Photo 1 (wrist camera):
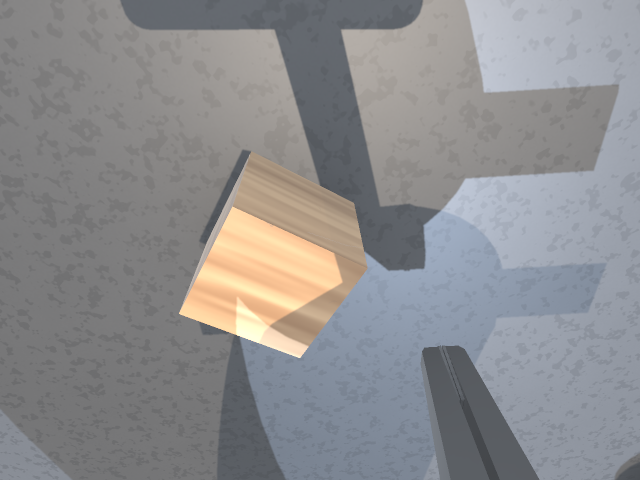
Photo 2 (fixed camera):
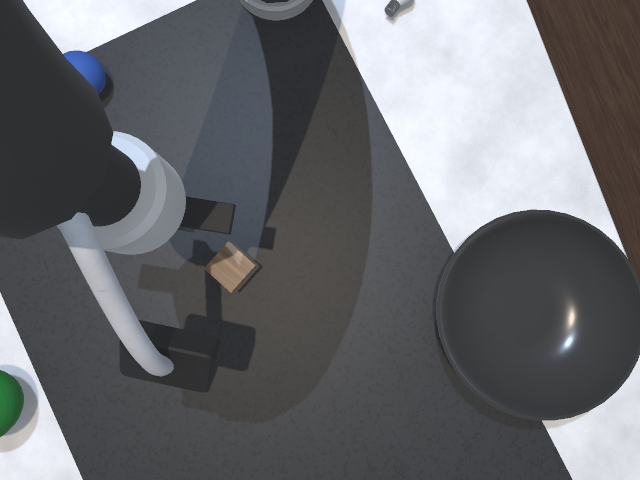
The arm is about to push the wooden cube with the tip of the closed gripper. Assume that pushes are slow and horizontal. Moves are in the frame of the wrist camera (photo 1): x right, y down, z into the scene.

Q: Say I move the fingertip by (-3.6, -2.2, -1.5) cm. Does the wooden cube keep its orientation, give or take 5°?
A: No.

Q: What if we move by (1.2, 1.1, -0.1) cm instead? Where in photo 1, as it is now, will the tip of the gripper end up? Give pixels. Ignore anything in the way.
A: (484, 390)

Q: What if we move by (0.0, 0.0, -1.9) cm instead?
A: (463, 372)
